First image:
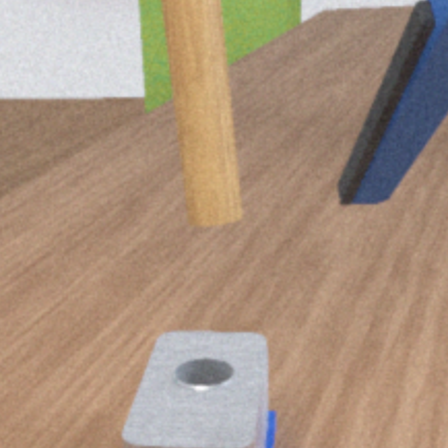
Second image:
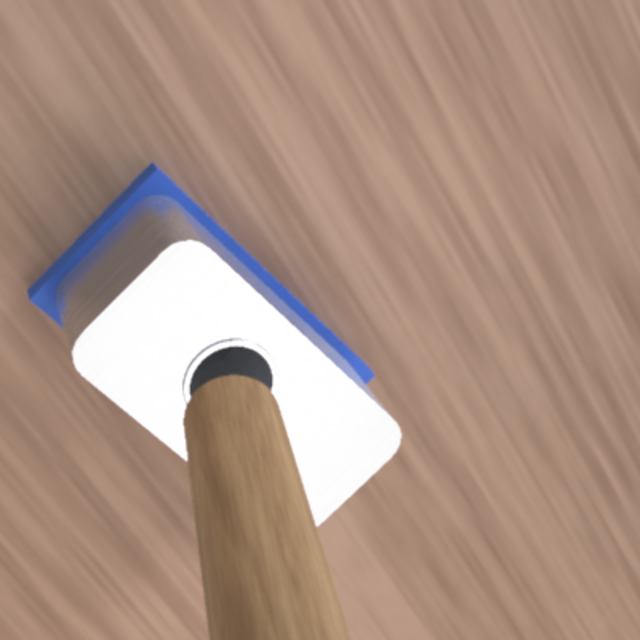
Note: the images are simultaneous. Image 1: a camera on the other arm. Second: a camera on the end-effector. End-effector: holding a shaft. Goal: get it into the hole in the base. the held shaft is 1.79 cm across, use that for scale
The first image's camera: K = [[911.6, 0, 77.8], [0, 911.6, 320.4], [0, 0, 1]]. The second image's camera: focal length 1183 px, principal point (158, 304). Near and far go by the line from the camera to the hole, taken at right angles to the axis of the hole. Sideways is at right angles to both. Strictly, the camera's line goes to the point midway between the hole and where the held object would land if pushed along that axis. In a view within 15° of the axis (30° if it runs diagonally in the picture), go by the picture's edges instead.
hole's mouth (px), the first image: (204, 371)
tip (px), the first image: (215, 220)
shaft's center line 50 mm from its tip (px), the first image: (197, 62)
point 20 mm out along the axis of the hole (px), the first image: (201, 316)
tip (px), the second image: (232, 420)
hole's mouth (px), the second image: (231, 385)
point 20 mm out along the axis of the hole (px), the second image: (255, 427)
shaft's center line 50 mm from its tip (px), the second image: (266, 582)
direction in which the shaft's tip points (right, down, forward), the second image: [-0.04, -0.36, 0.93]
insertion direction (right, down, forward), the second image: [-0.19, -0.38, 0.91]
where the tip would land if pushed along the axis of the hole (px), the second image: (179, 321)
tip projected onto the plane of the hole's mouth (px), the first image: (219, 345)
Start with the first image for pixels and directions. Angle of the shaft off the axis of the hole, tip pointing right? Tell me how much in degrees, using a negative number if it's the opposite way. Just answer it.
+4
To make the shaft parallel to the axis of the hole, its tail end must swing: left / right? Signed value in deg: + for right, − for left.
+4
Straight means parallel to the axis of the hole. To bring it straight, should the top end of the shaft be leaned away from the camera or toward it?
Lean it 8 degrees toward the camera.
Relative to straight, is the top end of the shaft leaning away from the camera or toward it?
It leans 8 degrees away from the camera.
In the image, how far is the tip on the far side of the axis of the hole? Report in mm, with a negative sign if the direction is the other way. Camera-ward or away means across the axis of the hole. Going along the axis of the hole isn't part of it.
+19.3
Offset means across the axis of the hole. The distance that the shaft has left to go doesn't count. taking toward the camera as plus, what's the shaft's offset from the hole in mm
-19.3 mm
